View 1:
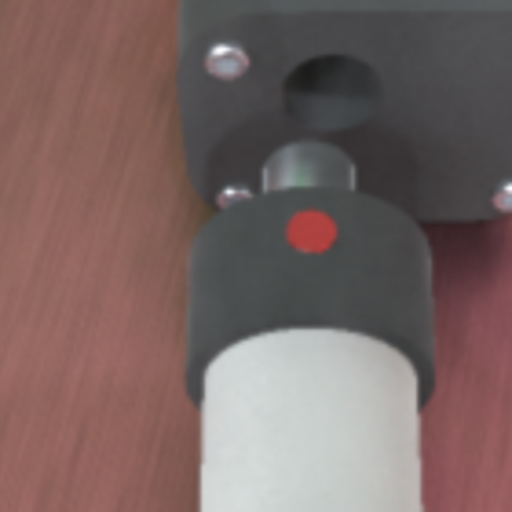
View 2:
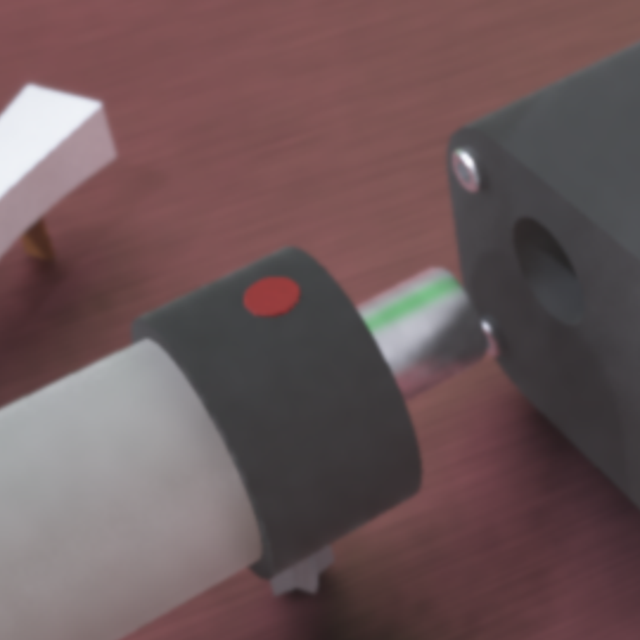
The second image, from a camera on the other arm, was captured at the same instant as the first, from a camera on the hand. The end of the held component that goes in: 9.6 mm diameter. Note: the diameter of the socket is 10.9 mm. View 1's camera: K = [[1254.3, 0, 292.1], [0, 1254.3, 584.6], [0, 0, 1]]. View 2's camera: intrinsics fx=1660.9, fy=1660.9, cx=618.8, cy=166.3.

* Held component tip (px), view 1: (309, 171)
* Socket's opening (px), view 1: (332, 93)
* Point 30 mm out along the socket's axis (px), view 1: (339, 341)
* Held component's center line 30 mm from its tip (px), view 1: (310, 427)
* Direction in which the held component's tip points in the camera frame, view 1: [0.00, -0.93, 0.36]
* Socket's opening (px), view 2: (547, 271)
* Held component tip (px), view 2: (458, 313)
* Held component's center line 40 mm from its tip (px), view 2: (34, 537)
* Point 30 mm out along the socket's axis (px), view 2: (252, 431)
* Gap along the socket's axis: 8.2 mm
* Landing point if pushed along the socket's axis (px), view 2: (532, 273)
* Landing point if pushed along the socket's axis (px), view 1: (307, 108)

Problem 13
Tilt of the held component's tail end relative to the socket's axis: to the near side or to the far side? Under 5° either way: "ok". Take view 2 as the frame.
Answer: ok

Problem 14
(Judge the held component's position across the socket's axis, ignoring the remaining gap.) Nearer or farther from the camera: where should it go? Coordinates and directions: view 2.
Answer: nearer

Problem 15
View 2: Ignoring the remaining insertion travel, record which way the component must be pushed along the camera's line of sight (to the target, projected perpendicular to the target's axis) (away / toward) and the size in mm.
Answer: Toward, 3.3 mm

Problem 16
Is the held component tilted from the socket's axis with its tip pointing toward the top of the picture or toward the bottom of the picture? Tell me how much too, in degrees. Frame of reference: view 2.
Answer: Down, 1°
